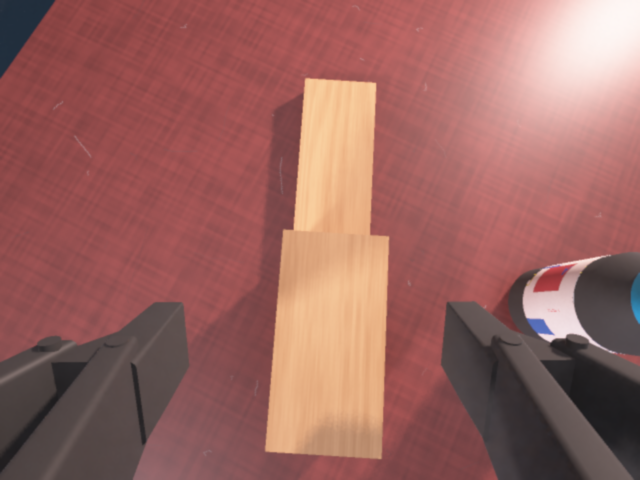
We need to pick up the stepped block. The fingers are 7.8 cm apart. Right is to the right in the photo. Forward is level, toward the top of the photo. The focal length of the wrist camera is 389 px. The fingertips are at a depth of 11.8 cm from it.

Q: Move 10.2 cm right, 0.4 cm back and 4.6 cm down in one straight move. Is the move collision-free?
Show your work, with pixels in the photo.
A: Path of the gripper's tip: (315, 335) to (558, 338)
Height above the table: 8.2 cm to 3.6 cm
After 3.0 cm, a finger hits the stepped block at (272, 365).
Answer: No

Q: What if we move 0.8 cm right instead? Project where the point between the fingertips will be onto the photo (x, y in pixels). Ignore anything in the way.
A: (343, 335)

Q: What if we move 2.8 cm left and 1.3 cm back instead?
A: (222, 379)

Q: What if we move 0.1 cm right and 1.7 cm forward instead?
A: (317, 278)

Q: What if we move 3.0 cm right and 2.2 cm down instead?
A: (398, 331)

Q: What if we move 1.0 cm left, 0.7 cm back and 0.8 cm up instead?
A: (278, 361)

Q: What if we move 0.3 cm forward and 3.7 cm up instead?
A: (315, 331)

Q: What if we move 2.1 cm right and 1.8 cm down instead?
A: (376, 331)
